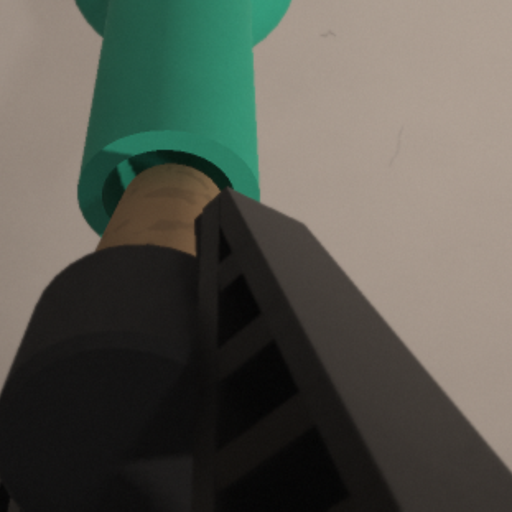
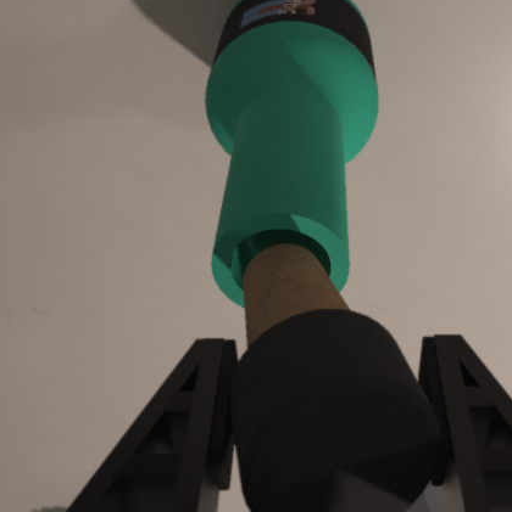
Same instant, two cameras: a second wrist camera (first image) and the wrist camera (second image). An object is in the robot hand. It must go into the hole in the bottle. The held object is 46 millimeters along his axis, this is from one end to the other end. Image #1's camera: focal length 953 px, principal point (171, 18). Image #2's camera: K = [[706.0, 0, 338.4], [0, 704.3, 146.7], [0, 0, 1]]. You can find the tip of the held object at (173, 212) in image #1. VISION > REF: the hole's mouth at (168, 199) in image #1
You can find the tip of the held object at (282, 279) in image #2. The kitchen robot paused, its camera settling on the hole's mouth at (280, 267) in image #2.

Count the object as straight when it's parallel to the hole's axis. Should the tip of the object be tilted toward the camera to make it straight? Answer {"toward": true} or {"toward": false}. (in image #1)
{"toward": true}
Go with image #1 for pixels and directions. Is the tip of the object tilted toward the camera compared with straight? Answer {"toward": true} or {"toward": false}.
{"toward": false}
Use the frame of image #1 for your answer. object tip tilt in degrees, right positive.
4
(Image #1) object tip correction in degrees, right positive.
-4
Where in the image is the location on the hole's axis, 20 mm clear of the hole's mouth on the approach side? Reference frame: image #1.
(161, 321)
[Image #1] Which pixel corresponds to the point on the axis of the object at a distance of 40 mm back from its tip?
(133, 416)
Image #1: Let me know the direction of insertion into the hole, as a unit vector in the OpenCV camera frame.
[0.04, -0.57, 0.82]
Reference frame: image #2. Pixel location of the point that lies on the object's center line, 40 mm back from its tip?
(335, 436)
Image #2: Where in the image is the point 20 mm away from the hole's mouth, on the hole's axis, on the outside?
(274, 355)
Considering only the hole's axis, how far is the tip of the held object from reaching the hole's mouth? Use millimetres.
2.4 mm
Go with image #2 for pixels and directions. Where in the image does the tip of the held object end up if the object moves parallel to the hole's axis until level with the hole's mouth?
(283, 270)
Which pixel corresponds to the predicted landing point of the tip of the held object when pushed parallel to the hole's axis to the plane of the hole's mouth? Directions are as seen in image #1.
(174, 199)
